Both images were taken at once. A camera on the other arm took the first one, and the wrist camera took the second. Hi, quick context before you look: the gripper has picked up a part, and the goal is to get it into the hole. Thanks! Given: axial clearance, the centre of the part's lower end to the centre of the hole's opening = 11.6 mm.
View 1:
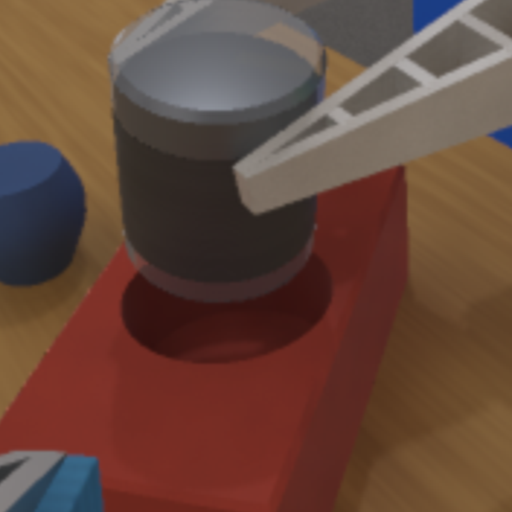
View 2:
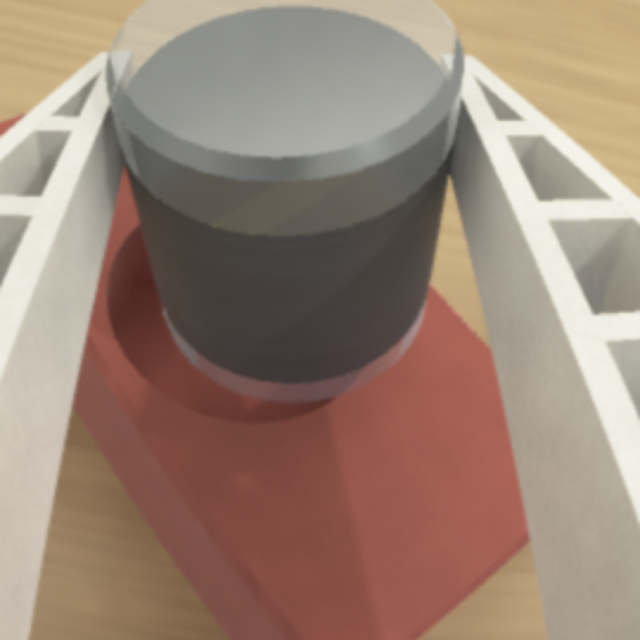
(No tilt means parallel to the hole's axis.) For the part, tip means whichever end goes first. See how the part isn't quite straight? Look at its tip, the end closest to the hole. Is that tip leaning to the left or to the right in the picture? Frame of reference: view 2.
Right
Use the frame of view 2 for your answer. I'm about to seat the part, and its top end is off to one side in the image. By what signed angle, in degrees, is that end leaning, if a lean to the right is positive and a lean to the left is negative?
-12.8°
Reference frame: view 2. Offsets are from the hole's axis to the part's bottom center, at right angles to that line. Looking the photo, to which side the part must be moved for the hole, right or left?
Left
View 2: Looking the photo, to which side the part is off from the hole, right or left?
Right
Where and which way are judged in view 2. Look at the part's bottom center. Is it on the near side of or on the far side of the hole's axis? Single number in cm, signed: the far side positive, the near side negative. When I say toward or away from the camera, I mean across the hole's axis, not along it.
-0.29
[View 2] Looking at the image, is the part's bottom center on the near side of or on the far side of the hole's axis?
near side
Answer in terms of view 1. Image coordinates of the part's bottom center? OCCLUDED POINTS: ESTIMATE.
[219, 236]
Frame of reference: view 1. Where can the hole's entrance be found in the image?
[226, 293]
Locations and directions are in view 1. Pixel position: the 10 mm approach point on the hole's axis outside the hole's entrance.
[221, 262]
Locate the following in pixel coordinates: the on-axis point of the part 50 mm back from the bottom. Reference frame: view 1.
[217, 82]
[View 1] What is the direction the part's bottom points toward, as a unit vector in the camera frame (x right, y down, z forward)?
[-0.08, 0.74, 0.67]
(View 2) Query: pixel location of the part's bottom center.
[294, 290]
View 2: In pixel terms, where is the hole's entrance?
[244, 297]
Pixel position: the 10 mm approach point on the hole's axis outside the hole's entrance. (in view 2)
[252, 269]
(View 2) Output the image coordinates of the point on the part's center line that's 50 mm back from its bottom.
[286, 90]
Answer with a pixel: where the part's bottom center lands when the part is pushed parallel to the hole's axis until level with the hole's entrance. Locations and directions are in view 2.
[283, 321]
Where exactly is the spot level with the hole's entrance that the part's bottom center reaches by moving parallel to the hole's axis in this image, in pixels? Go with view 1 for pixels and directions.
[224, 272]
